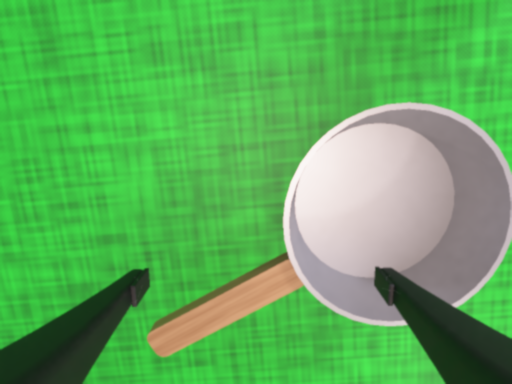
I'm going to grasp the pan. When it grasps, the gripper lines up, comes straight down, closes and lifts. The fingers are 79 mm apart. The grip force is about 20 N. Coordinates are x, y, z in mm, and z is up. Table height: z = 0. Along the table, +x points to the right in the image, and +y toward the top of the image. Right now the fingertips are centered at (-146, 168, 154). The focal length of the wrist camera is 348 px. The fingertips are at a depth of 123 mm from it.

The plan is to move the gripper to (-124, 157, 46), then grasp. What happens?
It swings in the fingers, since they grip too far from its center of mass.
